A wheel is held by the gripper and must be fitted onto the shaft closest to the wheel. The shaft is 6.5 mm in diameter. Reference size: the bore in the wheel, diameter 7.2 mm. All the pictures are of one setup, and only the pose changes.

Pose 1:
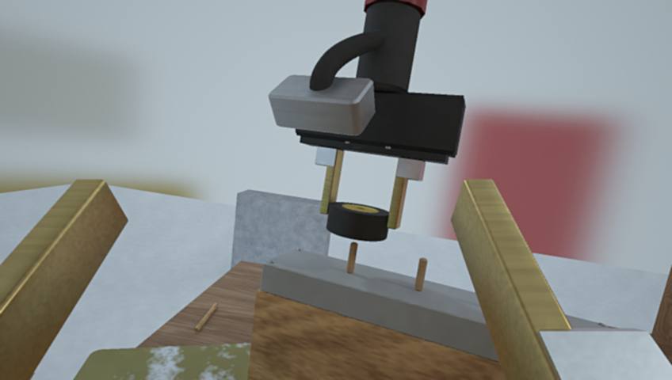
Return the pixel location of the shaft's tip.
x=354, y=242

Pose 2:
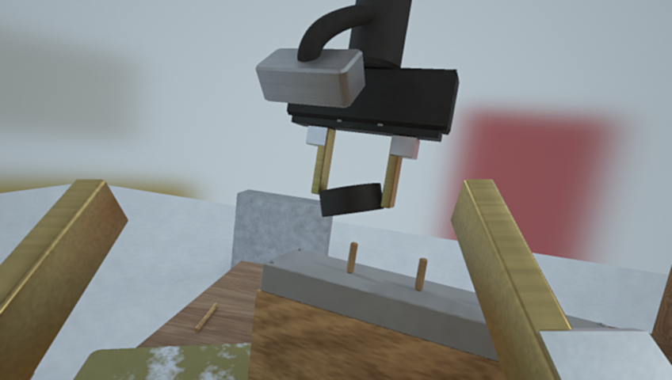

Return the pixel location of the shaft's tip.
x=354, y=242

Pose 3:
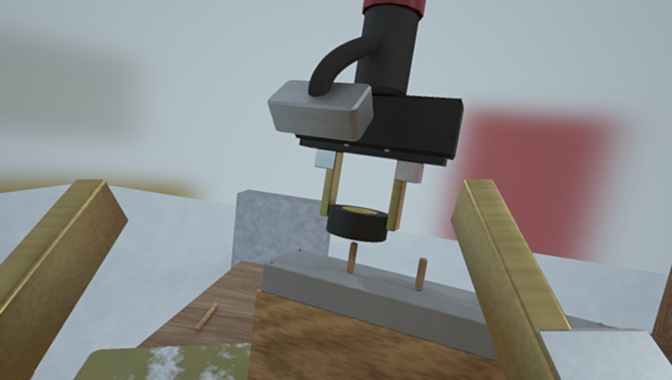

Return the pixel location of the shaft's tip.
x=354, y=242
